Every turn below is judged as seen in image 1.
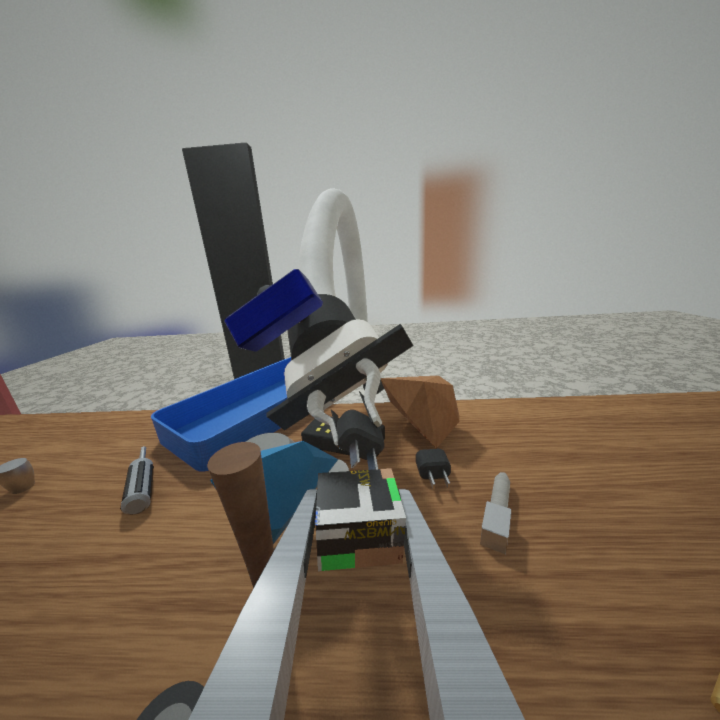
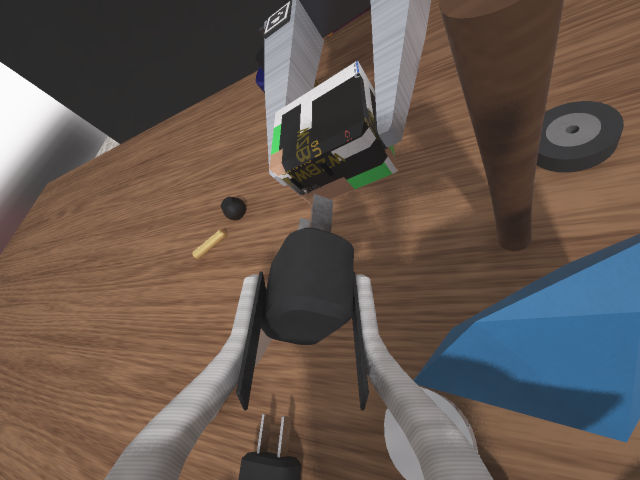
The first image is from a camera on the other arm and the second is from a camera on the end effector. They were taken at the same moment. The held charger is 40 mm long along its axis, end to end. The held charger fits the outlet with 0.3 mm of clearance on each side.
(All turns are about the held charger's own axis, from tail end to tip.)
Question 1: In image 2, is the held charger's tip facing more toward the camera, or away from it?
Away

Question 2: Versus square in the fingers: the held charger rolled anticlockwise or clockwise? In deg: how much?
23° anticlockwise

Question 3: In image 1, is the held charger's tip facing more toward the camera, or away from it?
Toward
